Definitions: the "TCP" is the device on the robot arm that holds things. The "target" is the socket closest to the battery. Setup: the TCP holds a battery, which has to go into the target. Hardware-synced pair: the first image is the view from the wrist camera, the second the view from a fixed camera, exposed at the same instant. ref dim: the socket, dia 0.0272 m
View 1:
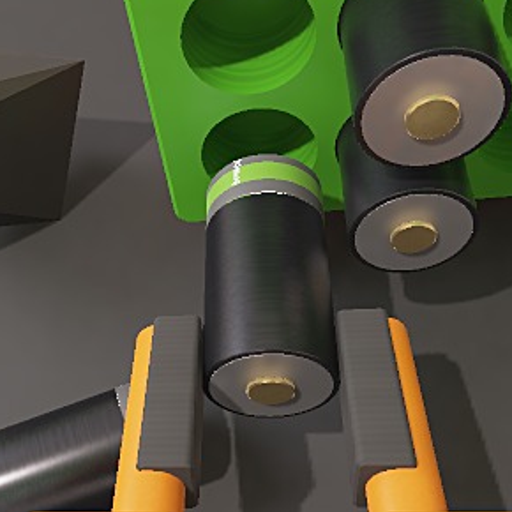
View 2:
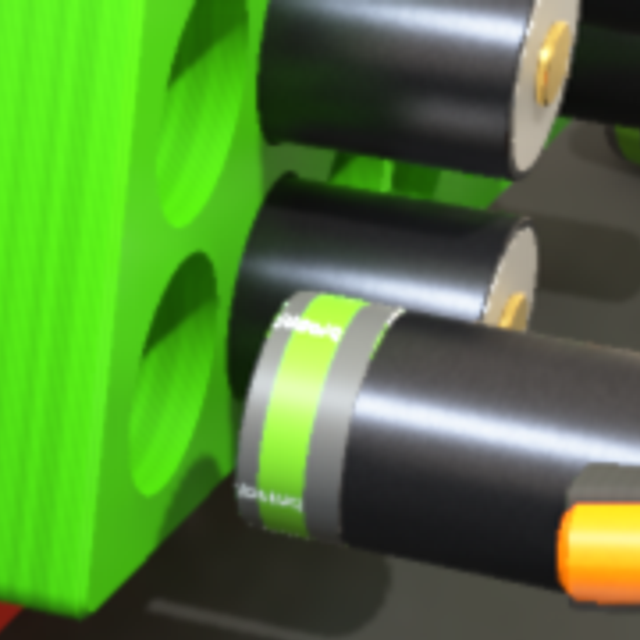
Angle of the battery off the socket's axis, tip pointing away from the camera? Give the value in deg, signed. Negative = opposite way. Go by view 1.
0
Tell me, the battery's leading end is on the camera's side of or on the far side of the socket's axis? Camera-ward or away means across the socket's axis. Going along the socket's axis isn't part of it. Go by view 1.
far side
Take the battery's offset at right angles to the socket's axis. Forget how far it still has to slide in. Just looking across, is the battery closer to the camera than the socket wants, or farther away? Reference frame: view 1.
farther away
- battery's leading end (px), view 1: [263, 196]
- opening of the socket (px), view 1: [258, 154]
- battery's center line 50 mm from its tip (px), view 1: [270, 387]
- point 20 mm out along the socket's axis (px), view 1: [260, 218]
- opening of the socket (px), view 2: [174, 374]
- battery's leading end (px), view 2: [275, 408]
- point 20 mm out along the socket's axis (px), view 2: [350, 409]
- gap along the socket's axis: 11.6 mm
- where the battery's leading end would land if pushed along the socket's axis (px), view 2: [174, 388]
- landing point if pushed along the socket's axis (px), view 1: [262, 160]
